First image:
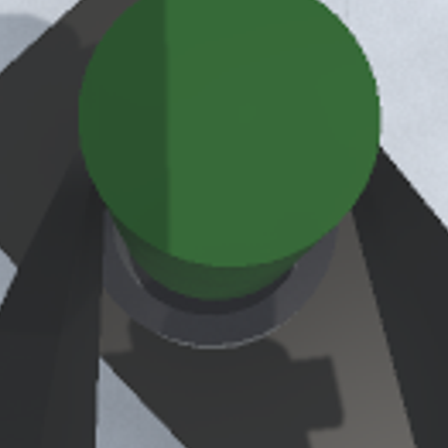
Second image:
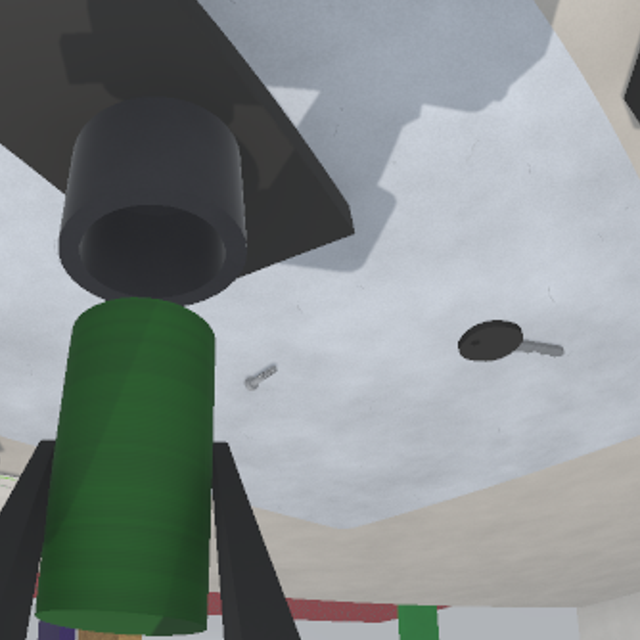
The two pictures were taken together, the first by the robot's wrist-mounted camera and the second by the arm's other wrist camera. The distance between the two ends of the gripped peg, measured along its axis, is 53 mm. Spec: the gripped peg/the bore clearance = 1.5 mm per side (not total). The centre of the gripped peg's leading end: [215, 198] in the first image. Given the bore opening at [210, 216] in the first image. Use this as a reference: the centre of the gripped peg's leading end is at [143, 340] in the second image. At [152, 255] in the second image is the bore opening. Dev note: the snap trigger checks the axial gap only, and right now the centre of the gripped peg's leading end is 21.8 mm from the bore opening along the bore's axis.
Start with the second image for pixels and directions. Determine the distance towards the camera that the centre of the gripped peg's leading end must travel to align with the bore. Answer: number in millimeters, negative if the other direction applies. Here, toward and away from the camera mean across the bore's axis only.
-1
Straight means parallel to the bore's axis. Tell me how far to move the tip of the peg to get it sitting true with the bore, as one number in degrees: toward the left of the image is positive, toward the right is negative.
2°
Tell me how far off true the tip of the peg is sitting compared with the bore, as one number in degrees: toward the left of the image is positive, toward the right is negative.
-2°
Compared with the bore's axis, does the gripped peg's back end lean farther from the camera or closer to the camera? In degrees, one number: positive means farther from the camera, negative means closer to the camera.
-1
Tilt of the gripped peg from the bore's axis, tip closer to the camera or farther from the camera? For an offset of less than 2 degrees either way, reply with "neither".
neither
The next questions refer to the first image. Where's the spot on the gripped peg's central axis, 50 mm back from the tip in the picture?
[229, 122]
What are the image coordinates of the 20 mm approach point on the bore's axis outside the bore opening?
[208, 197]
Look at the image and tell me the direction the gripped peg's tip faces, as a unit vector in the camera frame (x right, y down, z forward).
[-0.05, 0.12, 0.99]
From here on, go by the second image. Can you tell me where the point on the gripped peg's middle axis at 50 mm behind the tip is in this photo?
[122, 605]
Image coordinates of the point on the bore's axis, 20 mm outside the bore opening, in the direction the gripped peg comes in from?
[148, 334]
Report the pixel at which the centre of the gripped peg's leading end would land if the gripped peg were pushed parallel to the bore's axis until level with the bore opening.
[147, 253]
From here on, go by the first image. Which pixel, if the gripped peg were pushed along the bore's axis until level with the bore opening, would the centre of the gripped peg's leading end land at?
[217, 219]
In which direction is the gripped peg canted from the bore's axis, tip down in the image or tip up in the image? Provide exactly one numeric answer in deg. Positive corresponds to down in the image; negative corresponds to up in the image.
0
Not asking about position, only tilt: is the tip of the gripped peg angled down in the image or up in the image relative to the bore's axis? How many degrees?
0 degrees
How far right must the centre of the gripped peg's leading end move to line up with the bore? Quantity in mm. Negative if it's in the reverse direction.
-1
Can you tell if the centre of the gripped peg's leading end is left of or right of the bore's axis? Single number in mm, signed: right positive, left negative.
+1
